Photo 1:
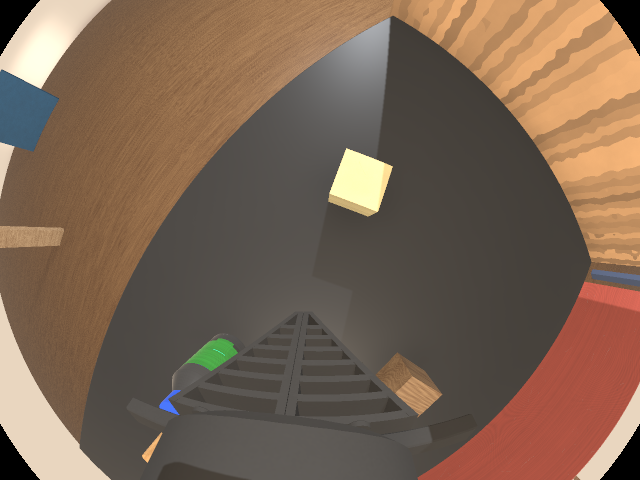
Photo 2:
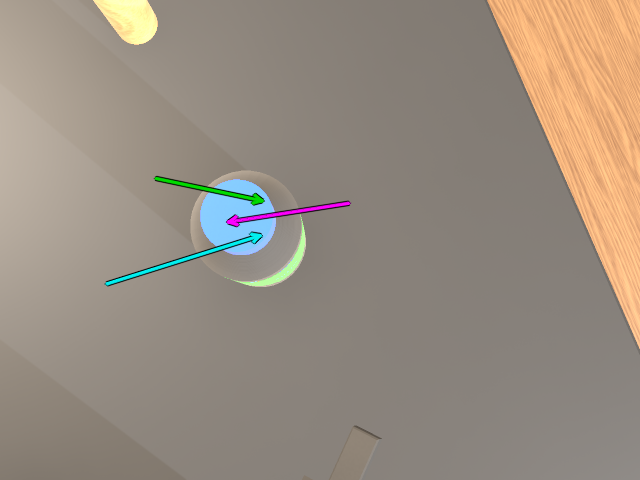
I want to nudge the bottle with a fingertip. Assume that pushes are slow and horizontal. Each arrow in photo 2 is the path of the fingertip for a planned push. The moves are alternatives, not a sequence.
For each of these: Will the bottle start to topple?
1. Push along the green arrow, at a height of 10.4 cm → Yes
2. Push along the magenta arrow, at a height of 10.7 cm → Yes
